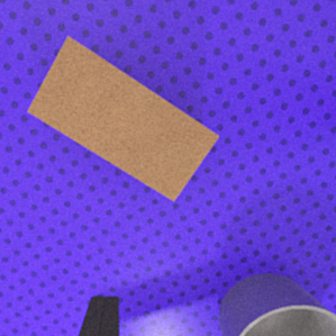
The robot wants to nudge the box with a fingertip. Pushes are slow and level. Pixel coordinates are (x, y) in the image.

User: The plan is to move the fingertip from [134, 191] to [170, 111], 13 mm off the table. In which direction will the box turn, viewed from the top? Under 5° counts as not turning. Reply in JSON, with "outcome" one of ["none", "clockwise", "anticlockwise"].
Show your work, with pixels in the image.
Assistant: In the image, it goes mostly up.
The center of mass is at [125, 122].
The push's line passes right of the center of mass.
Pushing up, right of the center of mass, turns it counterclockwise.
Answer: {"outcome": "anticlockwise"}
